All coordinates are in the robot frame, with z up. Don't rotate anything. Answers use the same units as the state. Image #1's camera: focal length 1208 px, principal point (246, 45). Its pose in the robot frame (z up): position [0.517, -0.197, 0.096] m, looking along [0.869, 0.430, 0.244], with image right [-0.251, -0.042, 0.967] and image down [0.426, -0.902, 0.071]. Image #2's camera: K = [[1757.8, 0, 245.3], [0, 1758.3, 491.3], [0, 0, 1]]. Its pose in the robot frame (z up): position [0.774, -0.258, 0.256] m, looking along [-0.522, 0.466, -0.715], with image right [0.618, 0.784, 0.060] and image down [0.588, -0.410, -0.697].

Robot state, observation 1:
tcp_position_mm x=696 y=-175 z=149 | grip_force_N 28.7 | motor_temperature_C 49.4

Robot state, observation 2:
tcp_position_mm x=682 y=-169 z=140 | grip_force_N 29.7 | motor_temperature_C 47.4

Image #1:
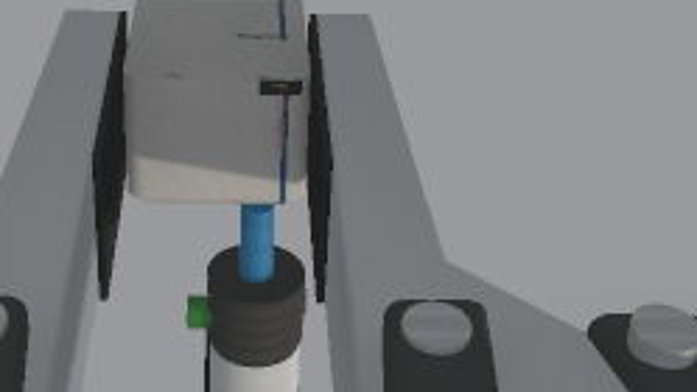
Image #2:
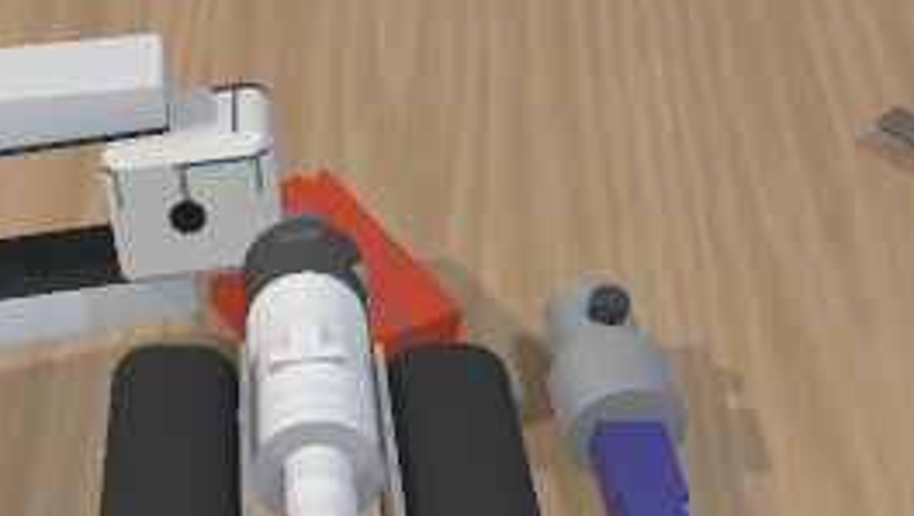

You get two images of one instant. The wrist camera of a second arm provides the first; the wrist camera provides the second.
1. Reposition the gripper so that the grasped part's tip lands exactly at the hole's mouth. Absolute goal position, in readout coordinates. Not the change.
x=664 y=-171 z=131
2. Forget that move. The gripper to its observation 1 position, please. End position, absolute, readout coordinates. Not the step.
x=696 y=-175 z=149
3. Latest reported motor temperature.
47.4 C
